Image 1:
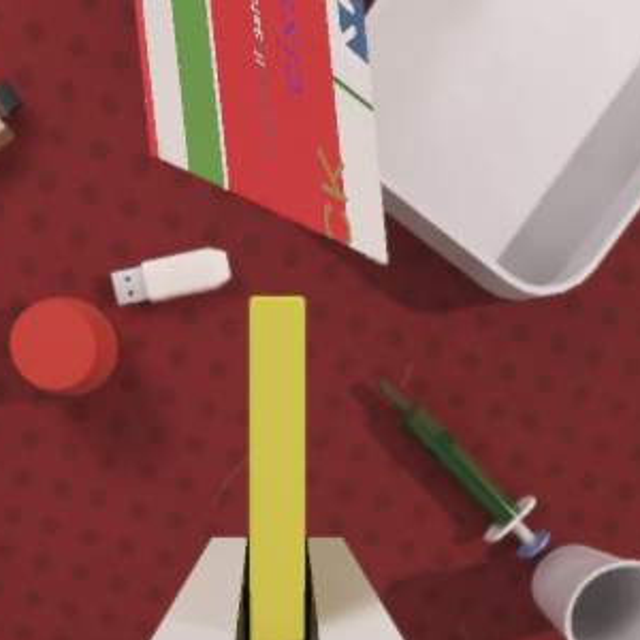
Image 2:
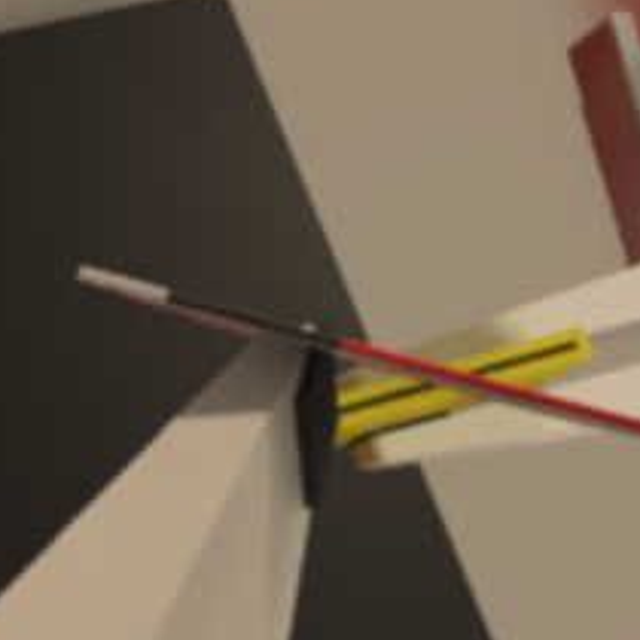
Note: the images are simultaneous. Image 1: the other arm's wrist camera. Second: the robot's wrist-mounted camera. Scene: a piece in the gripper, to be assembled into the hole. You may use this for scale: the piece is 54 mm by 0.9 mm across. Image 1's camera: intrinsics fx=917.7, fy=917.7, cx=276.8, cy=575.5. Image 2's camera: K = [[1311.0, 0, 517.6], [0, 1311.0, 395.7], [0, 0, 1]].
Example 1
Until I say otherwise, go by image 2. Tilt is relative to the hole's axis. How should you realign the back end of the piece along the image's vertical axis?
Tilt it up
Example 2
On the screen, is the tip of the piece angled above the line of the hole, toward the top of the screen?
Yes
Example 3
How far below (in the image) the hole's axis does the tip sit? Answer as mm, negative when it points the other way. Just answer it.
-1.2
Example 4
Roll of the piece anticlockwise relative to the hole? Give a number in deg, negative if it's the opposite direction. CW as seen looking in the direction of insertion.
-31
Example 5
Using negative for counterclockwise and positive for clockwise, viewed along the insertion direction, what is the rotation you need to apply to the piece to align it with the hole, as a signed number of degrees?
-31°
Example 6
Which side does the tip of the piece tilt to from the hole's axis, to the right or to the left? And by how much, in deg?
2 degrees right
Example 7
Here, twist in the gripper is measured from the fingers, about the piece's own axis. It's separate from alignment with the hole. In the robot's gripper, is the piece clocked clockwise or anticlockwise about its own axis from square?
Clockwise
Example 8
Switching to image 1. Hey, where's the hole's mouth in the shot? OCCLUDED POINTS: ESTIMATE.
(277,339)
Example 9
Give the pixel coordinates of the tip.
(293,222)
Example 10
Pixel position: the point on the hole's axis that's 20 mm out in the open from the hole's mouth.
(277,168)
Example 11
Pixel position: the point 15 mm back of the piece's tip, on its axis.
(281,97)
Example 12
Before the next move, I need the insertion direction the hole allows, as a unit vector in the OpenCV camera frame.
[0.00, 0.99, 0.12]
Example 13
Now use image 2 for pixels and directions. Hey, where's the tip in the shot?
(396,371)
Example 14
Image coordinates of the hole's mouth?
(409,391)
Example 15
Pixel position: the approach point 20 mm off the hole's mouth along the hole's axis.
(420,376)
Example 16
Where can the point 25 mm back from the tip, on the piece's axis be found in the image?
(403,371)
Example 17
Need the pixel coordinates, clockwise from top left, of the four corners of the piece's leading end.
(219,320), (570,415), (568,421), (217,326)
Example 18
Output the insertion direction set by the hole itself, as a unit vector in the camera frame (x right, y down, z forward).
[-0.16, 0.10, 0.98]
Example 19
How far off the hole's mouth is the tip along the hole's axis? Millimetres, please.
14.4 mm
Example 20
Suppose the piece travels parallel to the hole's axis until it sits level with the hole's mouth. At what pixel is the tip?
(390,383)
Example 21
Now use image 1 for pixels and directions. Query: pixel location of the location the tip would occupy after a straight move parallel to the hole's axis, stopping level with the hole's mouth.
(293,342)
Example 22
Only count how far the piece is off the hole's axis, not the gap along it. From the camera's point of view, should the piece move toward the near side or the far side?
Toward the near side.
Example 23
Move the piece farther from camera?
No
